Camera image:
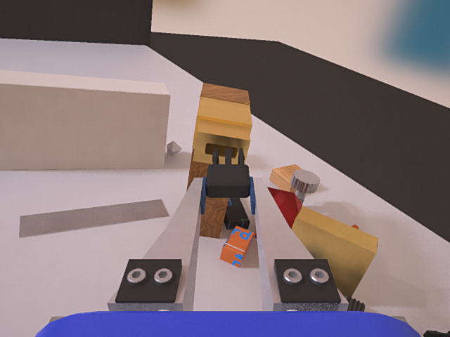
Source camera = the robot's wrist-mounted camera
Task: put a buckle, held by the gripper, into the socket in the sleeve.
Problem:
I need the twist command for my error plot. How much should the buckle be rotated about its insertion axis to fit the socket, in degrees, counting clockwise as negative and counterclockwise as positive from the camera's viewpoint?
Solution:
-10°
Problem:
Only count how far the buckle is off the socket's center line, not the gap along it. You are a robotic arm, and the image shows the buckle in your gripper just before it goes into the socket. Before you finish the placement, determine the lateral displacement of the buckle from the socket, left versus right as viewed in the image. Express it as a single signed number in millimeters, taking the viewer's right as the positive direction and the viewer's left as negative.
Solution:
+4.4 mm
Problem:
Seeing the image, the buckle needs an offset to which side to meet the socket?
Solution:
The left
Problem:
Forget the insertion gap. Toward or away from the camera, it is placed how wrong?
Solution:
Too far away from the camera
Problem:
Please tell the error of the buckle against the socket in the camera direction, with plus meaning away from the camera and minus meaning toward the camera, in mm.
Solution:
+1.0 mm
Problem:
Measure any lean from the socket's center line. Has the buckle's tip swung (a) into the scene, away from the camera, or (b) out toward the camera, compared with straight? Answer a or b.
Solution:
b
